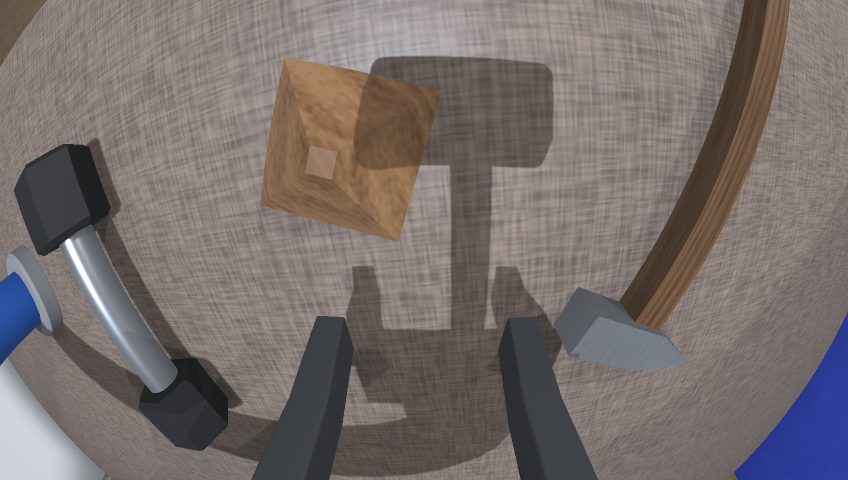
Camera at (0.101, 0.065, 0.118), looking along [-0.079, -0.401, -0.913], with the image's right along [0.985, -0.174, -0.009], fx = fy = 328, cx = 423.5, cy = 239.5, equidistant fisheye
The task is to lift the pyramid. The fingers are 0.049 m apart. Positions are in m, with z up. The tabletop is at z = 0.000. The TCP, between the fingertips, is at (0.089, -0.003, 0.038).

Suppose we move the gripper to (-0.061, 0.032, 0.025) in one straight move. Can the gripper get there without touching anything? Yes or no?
No
